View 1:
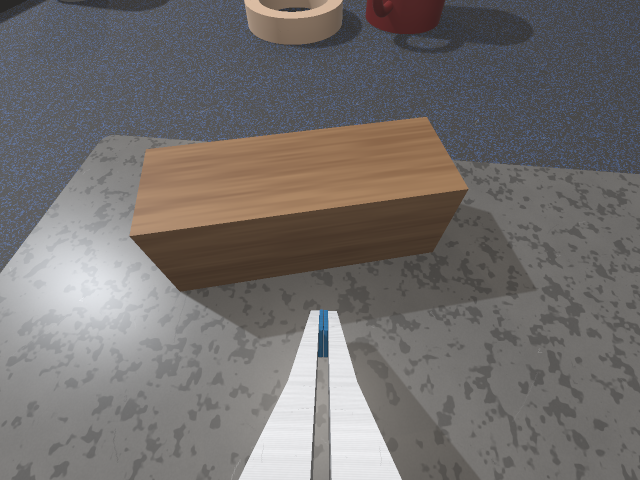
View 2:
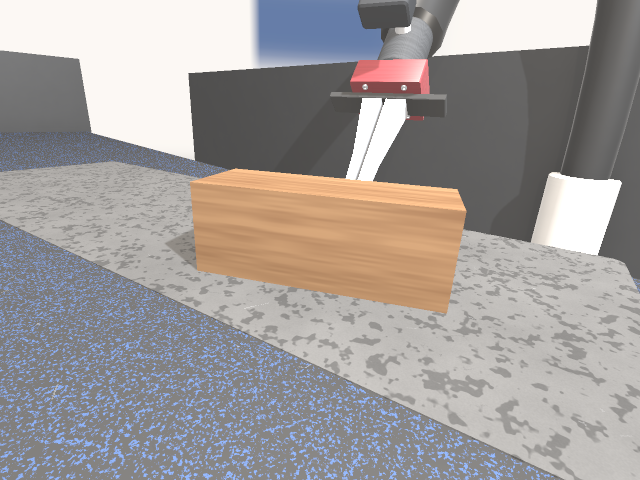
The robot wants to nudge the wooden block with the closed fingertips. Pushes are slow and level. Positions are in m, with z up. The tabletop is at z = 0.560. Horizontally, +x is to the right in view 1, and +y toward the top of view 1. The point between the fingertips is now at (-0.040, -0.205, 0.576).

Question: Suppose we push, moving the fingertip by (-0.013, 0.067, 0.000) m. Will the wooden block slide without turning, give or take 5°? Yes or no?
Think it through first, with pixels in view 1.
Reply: The push goes from (323, 321) to (300, 210).
In view 1, it goes mostly up.
The center of mass is at (302, 205). Projected to the push's height, it's at (303, 218).
The push's line passes through the center of mass.
Pushing up, through the center of mass, slides it with almost no turn.
Answer: Yes

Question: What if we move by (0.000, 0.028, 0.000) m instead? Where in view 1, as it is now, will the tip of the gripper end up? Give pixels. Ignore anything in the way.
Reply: (323, 270)

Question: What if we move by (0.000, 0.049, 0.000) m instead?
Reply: (323, 235)

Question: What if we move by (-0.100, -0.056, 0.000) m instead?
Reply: (59, 469)

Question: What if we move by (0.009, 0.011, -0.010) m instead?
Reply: (341, 308)

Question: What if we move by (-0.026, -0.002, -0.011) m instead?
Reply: (270, 333)

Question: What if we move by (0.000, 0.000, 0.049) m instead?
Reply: (324, 274)

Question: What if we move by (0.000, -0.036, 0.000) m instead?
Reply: (324, 406)
